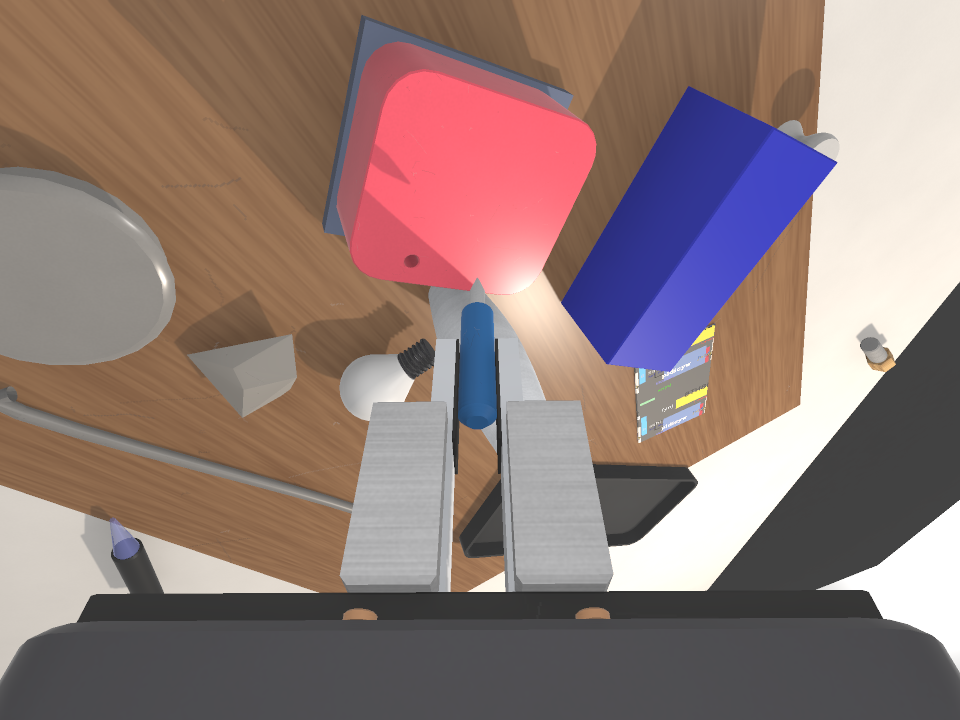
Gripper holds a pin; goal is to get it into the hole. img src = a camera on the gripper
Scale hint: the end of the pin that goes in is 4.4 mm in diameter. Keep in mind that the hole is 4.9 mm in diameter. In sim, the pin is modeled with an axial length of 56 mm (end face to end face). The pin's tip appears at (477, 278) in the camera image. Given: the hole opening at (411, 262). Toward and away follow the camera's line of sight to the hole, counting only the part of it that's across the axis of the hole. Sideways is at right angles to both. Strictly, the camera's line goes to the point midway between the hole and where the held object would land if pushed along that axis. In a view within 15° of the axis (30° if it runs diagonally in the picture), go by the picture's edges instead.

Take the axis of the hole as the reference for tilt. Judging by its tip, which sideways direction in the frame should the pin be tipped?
Left
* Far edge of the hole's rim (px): (414, 267)
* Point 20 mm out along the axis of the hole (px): (426, 296)
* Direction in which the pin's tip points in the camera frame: [0.00, -0.70, 0.72]
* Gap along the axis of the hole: 22 mm
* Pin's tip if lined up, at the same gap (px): (428, 299)
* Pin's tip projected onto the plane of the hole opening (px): (456, 243)
